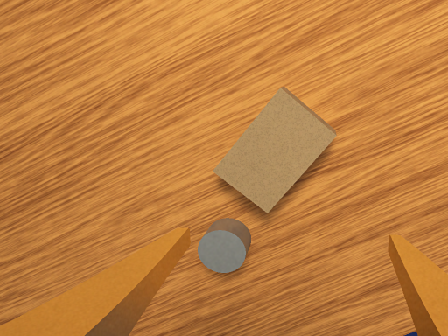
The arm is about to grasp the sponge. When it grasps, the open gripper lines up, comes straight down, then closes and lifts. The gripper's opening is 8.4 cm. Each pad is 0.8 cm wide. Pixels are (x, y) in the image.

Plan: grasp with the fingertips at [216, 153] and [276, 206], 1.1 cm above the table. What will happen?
It's held firmly, and lifts cleanly.
